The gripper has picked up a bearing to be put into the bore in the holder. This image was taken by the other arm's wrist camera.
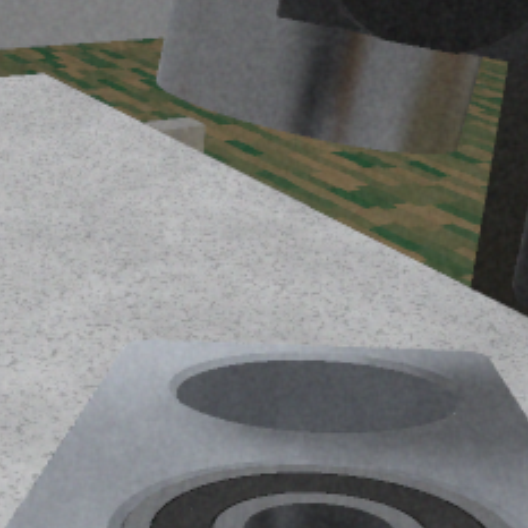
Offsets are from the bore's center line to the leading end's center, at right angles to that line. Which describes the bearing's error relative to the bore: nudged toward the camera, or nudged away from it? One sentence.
It's nudged toward the camera.
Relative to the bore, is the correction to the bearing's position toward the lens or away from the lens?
Away from the lens
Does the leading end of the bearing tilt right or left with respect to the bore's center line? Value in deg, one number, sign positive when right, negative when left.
-12
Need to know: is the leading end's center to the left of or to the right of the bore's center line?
Left
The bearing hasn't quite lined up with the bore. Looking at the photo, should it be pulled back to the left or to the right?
It should be pulled back to the right.
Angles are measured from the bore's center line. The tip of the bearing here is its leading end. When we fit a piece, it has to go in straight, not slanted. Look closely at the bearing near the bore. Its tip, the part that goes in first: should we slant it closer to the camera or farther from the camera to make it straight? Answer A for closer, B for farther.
A
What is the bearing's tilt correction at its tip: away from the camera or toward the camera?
The tip needs 6° toward the camera.
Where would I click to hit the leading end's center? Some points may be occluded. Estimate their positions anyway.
(306, 111)
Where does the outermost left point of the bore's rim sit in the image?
(177, 381)
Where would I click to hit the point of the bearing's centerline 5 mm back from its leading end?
(317, 61)
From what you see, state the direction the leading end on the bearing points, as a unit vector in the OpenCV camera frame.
[-0.20, 0.94, 0.28]
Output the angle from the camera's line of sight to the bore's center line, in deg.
75°
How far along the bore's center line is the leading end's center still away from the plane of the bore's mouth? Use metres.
0.0306 m
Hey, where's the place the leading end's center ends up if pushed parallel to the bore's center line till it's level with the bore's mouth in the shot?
(297, 407)
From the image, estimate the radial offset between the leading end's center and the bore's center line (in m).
0.0082 m
